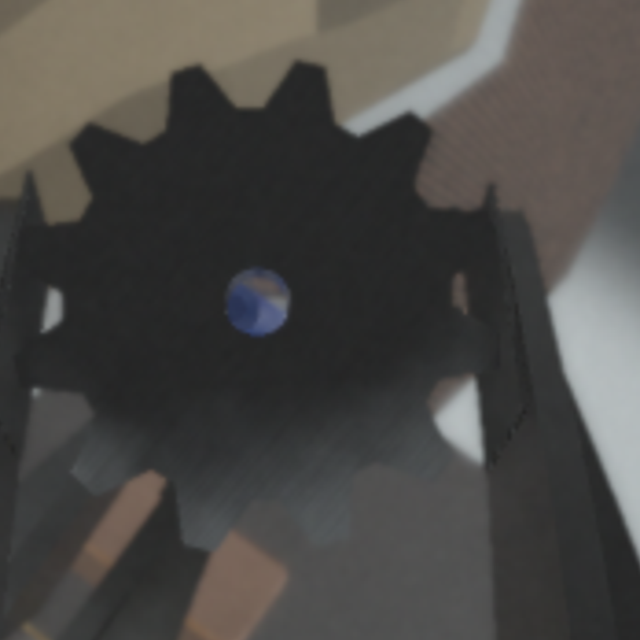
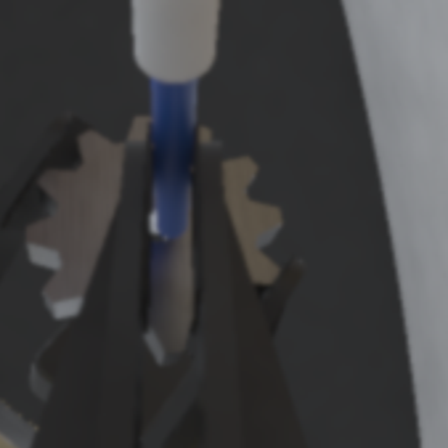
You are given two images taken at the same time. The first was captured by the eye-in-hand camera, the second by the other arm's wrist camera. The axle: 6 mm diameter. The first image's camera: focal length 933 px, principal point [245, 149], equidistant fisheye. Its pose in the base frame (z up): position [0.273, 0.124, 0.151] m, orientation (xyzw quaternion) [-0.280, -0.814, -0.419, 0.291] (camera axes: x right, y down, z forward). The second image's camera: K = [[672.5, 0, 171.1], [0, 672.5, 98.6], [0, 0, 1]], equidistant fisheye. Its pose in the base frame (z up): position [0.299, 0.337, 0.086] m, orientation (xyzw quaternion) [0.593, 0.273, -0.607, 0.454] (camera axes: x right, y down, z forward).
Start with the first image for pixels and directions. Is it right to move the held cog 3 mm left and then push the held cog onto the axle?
Not yet. Swing the held cog's rear end 7° left, pivoting on its leading end. Then make that move, and slide it straight on.
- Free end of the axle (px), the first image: [231, 307]
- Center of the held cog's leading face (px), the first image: [257, 307]
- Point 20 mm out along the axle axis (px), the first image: [200, 293]
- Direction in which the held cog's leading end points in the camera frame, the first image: [0.01, 0.22, 0.97]
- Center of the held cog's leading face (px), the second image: [157, 226]
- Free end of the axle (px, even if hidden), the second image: [171, 227]
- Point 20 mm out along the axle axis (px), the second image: [170, 269]
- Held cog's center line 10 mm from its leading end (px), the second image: [152, 245]
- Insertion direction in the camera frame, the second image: [0.01, -0.61, -0.79]
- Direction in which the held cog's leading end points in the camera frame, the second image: [0.11, -0.56, -0.82]
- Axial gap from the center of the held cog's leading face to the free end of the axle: 3 mm
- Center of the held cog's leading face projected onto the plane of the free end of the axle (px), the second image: [156, 219]
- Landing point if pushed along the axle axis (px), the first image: [260, 309]
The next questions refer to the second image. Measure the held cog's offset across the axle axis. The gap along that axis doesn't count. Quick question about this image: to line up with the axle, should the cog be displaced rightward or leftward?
It should be displaced rightward.
